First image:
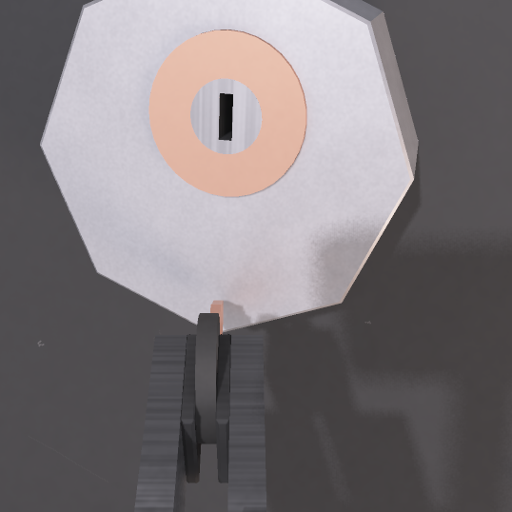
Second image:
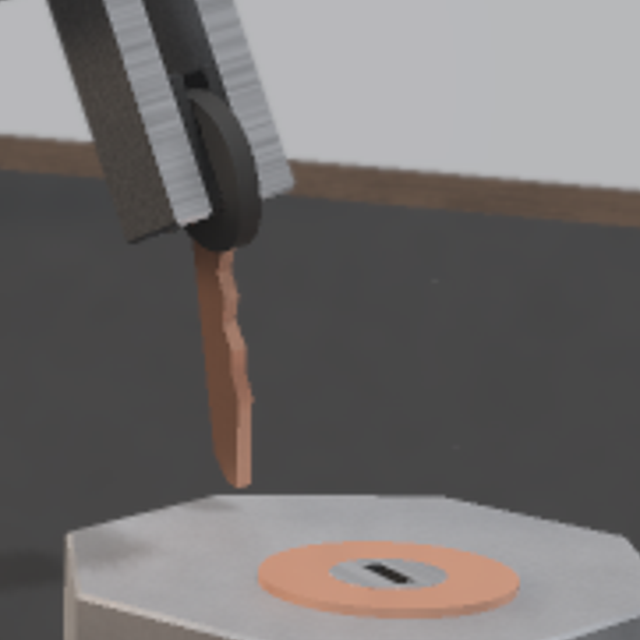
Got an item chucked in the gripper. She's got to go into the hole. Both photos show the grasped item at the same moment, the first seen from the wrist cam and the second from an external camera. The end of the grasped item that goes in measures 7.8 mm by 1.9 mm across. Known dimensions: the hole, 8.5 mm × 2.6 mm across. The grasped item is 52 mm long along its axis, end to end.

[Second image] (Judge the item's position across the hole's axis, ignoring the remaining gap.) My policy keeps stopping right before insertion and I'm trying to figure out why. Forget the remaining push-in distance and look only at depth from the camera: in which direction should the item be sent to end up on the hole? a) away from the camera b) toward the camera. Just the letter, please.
b
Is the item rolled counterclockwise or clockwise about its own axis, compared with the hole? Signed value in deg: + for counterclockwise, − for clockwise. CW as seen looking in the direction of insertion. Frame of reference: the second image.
3
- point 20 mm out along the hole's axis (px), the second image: [394, 405]
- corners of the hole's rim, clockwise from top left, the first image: [219, 93], [233, 94], [231, 140], [218, 139]
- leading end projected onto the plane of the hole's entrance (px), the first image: [221, 301]
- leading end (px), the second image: [239, 482]
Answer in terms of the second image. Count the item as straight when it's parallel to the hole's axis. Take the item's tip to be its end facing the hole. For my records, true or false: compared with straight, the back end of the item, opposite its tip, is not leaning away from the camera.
True
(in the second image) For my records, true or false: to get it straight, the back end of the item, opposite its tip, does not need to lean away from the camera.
False
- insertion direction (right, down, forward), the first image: [0.22, -0.43, 0.88]
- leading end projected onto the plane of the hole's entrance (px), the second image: [238, 500]
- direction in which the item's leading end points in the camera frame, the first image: [0.00, -0.31, 0.95]
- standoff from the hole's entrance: 2.3 mm
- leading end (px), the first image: [218, 305]
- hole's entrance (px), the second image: [388, 573]
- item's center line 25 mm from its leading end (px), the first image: [213, 343]
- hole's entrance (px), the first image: [225, 117]
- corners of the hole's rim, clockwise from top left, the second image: [360, 566], [380, 564], [416, 581], [397, 583]
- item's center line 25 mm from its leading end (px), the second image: [220, 300]
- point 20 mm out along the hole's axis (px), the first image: [196, 138]
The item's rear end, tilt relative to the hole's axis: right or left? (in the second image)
left
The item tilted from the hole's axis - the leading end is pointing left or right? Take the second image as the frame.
right
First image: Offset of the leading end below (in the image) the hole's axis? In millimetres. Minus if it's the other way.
37.5
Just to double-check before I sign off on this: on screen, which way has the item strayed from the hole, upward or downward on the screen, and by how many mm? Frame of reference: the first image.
Downward, 37.5 mm
